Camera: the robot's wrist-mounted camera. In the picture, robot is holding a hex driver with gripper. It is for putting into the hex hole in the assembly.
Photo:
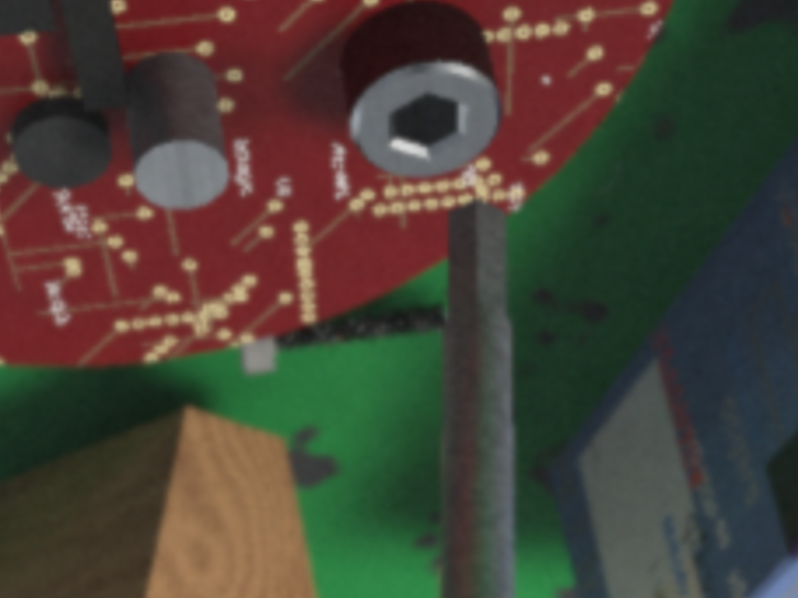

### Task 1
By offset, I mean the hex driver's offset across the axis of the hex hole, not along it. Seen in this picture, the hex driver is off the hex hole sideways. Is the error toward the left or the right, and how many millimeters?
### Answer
Toward the right, 2 mm

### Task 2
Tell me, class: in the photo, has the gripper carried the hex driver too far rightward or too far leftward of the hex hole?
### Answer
It has carried it too far rightward.

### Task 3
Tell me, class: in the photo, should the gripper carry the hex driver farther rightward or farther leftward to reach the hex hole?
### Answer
It should carry it farther leftward.

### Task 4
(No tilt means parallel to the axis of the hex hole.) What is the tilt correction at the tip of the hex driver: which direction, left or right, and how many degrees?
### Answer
Left, 8°

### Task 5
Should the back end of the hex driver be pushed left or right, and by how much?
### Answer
Right, 8°

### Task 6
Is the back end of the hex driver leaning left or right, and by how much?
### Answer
Left, 8°

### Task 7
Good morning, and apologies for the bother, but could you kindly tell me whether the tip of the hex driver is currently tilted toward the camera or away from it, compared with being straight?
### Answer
Away

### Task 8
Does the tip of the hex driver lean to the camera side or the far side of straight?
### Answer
It leans to the far side, by 11°.

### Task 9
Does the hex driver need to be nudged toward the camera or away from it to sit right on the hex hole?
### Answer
Away from it

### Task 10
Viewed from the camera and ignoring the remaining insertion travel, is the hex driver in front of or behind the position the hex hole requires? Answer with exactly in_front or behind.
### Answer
in_front

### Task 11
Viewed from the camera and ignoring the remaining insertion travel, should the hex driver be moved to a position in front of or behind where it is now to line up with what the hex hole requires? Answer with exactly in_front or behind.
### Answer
behind
